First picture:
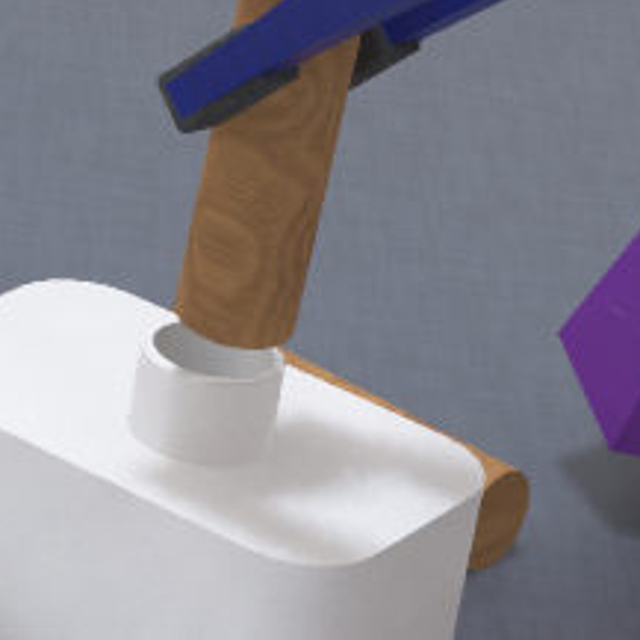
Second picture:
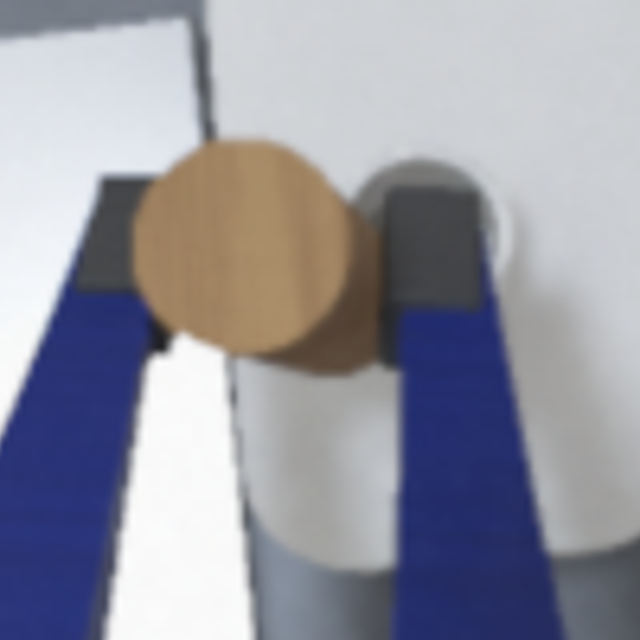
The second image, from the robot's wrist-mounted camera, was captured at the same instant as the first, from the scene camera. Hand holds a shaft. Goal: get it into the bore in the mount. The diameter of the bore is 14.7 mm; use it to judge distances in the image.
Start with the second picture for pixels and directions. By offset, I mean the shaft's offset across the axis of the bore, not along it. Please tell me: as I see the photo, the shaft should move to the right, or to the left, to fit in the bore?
To the right

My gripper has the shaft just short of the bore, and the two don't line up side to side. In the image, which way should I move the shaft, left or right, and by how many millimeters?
Right, 7.9 mm

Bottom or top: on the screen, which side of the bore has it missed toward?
bottom

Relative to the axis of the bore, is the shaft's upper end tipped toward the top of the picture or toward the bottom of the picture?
down

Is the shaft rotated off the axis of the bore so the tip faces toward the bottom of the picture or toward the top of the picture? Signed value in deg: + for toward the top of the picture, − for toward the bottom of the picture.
4.0

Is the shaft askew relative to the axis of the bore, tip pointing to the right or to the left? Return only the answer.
right

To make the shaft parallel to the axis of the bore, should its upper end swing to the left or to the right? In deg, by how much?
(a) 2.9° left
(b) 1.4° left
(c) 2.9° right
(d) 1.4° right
c
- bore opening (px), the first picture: [213, 349]
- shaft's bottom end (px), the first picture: [234, 316]
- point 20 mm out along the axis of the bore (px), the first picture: [240, 197]
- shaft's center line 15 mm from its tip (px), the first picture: [258, 204]
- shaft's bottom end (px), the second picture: [330, 298]
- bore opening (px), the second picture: [420, 234]
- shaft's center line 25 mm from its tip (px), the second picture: [296, 278]
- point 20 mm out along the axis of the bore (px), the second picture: [417, 196]
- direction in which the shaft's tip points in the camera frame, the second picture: [0.11, 0.08, 0.99]
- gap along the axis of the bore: 9.7 mm
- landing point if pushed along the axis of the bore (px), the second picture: [336, 312]
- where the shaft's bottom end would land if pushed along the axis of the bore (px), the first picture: [221, 390]
